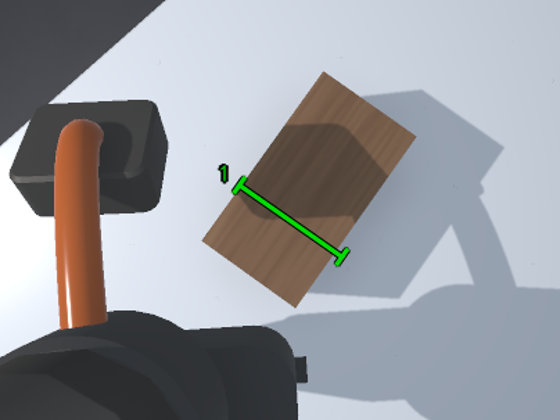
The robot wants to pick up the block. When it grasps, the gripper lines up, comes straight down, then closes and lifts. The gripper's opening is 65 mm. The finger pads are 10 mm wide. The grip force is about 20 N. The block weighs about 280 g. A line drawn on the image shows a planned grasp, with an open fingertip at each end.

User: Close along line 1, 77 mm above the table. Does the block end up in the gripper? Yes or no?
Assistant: No
